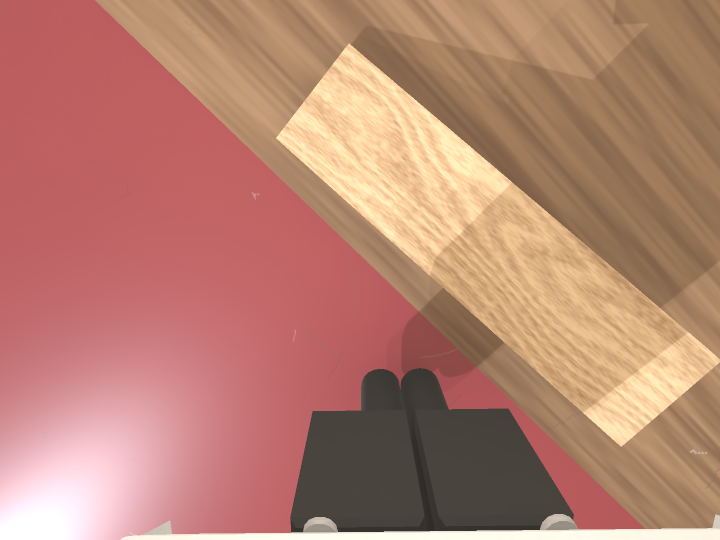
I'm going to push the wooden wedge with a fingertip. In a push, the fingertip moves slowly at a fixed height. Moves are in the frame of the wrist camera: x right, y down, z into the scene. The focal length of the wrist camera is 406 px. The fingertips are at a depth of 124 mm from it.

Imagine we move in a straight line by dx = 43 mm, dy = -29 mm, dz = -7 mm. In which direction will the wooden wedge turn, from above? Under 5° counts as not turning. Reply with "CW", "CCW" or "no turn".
CCW

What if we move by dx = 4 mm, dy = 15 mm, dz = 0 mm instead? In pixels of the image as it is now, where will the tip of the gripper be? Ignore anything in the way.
(413, 446)

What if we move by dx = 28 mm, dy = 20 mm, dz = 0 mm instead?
(492, 463)

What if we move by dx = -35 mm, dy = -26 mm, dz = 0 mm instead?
(284, 311)

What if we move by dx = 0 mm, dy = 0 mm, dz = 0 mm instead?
(399, 396)
